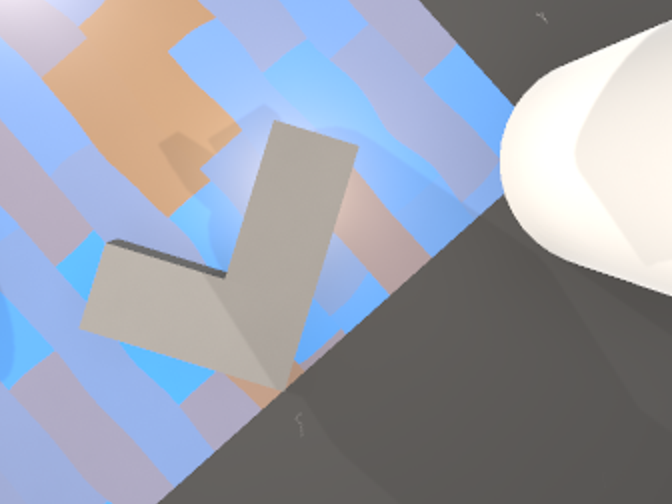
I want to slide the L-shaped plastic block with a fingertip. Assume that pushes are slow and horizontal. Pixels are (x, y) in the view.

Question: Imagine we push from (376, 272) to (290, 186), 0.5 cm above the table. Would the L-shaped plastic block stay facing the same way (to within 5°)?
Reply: No
